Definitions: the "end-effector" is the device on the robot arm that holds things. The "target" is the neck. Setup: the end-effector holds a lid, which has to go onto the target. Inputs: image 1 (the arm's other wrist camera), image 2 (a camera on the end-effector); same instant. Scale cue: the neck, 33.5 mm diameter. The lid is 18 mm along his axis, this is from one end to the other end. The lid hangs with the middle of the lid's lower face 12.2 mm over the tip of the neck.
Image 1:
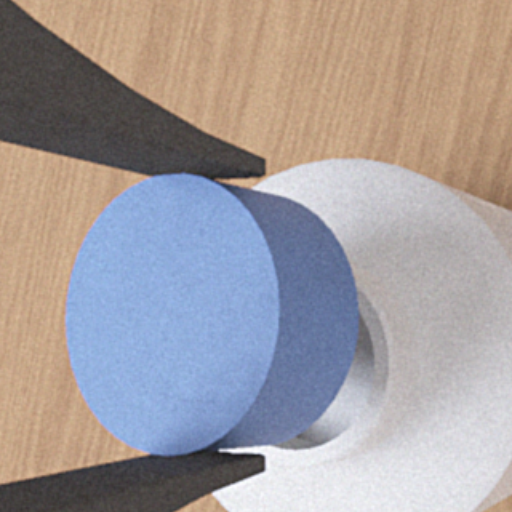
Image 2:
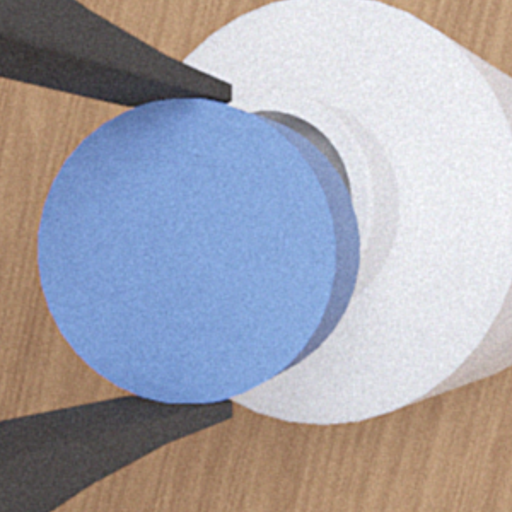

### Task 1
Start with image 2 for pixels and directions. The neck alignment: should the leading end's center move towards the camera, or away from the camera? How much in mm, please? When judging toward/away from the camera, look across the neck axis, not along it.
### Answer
1 mm away
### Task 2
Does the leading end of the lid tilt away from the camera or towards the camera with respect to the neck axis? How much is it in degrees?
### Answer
11.4° away
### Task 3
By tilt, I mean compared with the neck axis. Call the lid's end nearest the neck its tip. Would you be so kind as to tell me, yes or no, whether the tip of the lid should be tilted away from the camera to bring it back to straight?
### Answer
No
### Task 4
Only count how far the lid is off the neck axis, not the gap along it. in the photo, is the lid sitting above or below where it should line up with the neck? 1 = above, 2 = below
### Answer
2
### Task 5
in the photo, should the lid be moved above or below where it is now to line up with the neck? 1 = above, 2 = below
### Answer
1
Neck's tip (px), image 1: [292, 362]
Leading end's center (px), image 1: [253, 319]
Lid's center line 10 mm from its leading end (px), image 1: [207, 316]
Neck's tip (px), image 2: [264, 204]
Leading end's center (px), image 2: [226, 248]
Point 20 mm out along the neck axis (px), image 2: [197, 196]
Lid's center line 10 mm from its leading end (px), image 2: [204, 250]
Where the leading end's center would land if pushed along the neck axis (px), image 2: [266, 249]
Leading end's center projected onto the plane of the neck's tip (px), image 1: [291, 320]
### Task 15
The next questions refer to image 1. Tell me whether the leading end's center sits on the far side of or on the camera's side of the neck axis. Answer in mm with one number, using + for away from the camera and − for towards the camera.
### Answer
0
